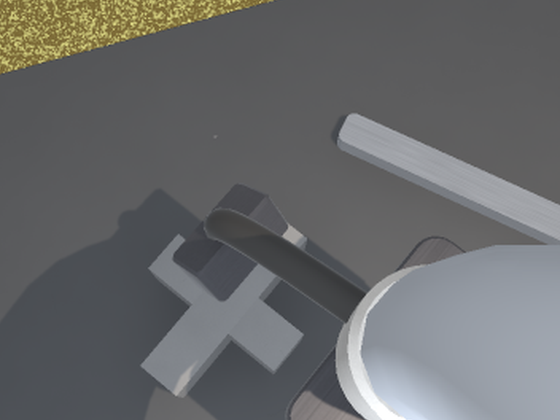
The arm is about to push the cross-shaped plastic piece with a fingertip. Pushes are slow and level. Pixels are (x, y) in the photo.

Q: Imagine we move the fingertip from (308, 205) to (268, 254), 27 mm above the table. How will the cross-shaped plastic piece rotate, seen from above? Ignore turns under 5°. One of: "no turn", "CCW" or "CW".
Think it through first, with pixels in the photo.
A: In the photo, it goes mostly down.
The center of mass is at (226, 305).
The push's line passes through the center of mass.
Pushing down, through the center of mass, slides it with almost no turn.
Answer: no turn
